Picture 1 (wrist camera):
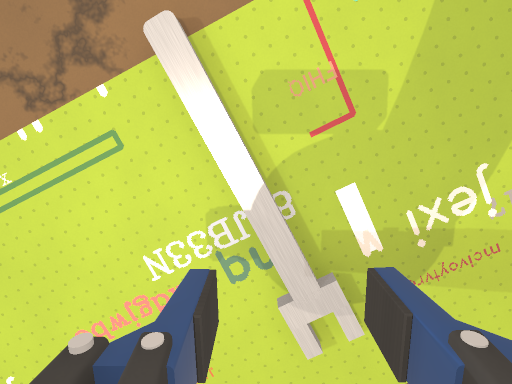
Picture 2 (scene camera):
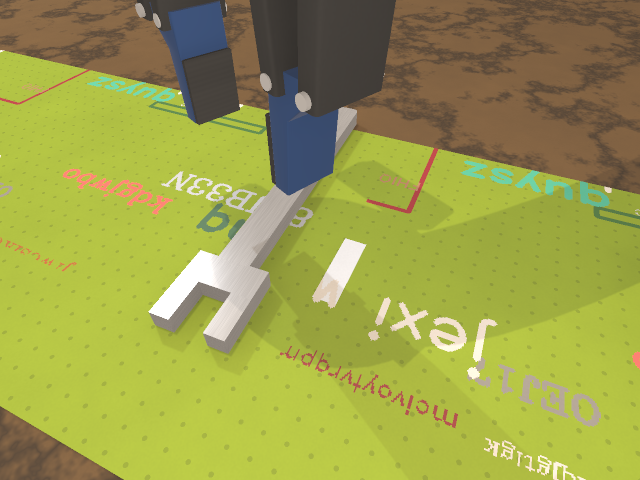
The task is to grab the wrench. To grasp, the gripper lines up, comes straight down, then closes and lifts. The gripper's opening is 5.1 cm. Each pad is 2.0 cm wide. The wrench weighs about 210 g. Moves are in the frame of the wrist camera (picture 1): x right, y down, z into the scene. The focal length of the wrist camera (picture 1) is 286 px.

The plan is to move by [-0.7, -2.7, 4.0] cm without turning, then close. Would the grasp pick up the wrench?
Yes

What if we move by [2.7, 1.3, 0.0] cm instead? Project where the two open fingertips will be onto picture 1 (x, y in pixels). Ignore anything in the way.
[294, 334] and [442, 333]

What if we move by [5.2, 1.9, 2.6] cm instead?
[344, 318] and [461, 317]
